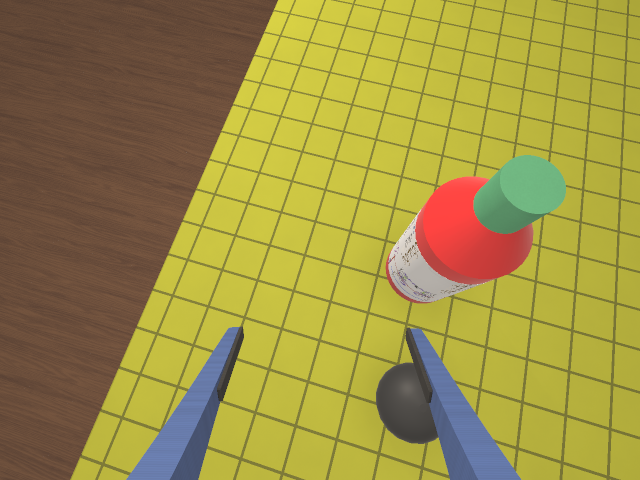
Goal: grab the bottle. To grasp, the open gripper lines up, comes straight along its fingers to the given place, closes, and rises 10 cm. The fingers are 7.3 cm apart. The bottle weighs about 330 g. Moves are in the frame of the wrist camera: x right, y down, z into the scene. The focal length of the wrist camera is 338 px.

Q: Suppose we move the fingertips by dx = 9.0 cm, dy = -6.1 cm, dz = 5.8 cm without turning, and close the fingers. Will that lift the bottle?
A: Yes

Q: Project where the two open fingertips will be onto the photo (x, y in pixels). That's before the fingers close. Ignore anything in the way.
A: (409, 208) and (527, 208)

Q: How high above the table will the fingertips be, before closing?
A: 11.9 cm

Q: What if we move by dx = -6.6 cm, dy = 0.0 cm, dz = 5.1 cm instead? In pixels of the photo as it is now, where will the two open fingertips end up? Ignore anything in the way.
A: (154, 308) and (274, 309)

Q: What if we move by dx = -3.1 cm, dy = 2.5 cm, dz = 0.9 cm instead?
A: (182, 378) and (334, 379)

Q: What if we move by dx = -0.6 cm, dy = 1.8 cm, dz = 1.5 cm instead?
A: (238, 360) and (385, 361)

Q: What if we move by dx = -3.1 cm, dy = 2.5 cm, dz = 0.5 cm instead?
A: (181, 381) and (337, 382)

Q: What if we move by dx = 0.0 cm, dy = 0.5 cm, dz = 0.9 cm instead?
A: (247, 337) and (401, 338)

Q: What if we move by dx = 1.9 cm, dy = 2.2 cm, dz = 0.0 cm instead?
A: (285, 380) and (448, 381)

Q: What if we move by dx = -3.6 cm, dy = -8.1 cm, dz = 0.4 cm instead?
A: (166, 154) and (324, 154)

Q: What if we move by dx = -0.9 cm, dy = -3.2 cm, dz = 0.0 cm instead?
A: (223, 261) and (385, 262)
